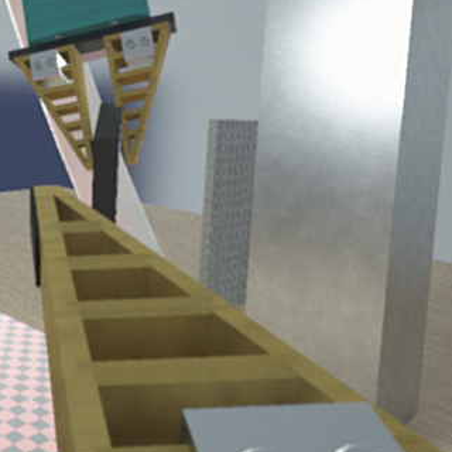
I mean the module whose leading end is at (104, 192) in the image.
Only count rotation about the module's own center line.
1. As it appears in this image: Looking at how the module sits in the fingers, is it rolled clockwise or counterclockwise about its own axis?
Clockwise
